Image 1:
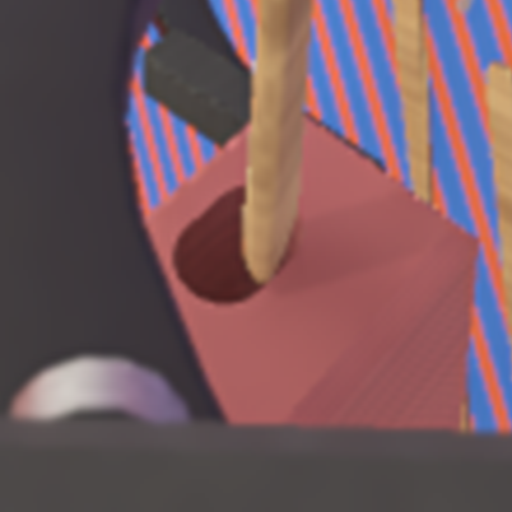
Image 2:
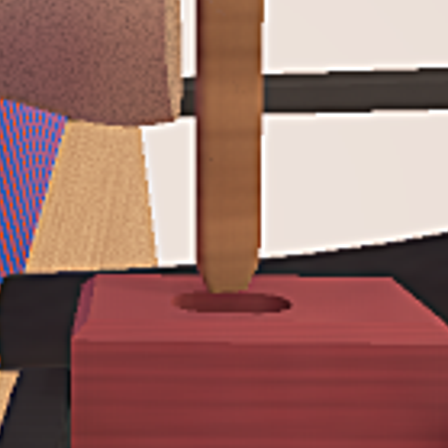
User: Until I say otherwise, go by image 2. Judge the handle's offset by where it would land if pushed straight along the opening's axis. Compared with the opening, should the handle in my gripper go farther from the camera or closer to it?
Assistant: It should go closer to the camera.
